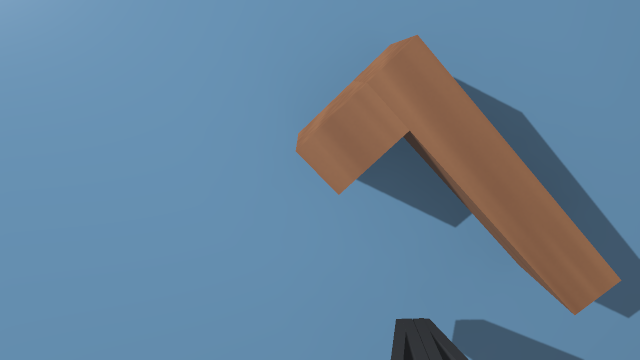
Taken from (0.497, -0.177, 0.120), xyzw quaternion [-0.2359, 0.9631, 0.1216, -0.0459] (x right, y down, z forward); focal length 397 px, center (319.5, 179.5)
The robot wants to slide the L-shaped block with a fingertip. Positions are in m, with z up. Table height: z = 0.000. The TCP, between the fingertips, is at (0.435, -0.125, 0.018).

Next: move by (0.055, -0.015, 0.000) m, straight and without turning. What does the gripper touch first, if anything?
Nothing
